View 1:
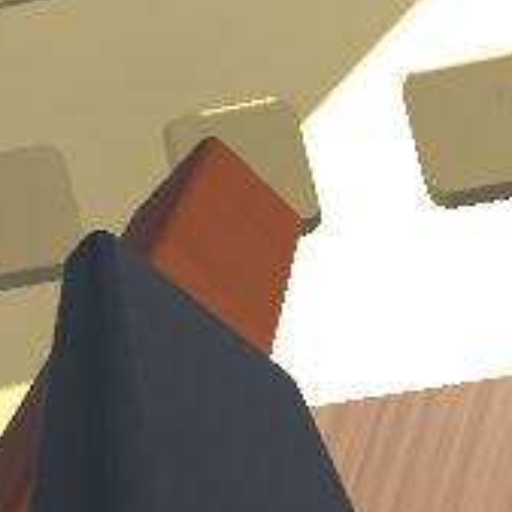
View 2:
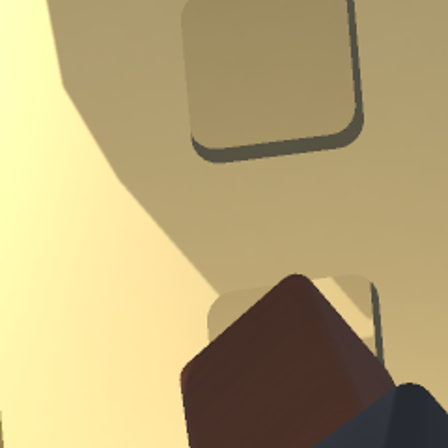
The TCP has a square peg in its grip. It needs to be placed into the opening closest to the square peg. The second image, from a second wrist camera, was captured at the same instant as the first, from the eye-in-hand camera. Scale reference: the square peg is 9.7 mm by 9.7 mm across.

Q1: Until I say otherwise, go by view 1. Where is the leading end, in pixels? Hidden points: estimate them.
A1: (217,219)
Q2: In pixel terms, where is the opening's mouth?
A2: (241,175)
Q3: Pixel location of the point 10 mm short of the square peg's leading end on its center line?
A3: (196,270)
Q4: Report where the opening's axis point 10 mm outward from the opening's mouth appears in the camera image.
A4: (227,221)
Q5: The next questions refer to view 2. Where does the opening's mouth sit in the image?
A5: (298,367)
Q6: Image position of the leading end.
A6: (285,376)
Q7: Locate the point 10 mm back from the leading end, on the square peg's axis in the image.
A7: (305,438)
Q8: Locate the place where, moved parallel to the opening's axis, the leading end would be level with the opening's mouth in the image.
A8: (277,345)
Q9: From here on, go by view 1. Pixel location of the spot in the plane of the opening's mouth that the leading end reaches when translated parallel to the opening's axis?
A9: (225,195)
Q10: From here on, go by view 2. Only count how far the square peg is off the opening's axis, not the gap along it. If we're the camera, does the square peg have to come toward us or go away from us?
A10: away from us
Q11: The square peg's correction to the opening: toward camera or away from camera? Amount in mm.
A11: Away from camera, 1.8 mm.
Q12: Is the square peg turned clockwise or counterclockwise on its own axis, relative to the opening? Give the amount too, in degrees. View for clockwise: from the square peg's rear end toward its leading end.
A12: counterclockwise, 34.4°
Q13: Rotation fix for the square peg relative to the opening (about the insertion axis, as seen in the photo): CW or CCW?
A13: CW
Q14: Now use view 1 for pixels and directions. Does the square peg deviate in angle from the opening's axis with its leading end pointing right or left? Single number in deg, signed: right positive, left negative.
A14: +1.6
